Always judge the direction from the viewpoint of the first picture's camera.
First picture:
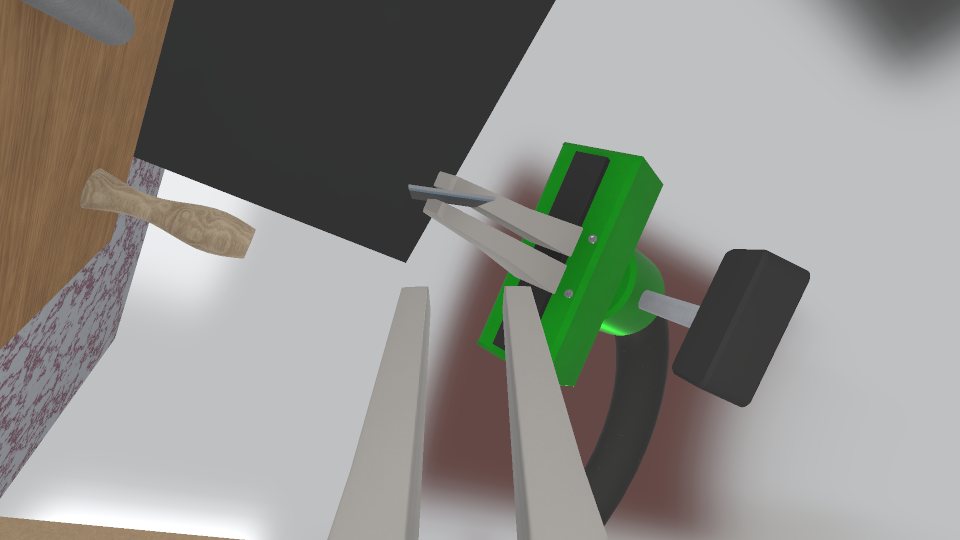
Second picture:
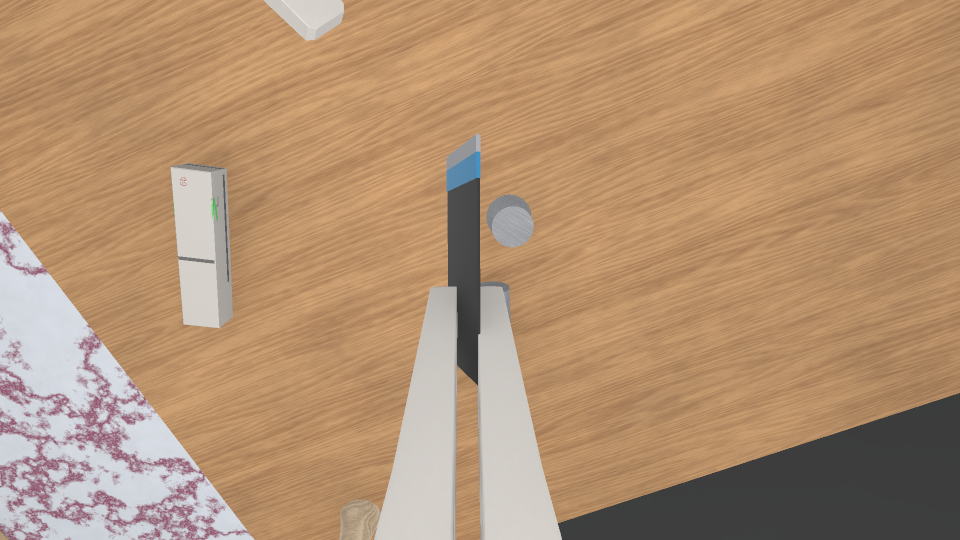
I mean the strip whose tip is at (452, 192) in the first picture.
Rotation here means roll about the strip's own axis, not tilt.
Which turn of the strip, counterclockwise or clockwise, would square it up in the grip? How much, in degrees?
clockwise, 16°
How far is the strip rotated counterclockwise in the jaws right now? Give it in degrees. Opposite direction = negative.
+16
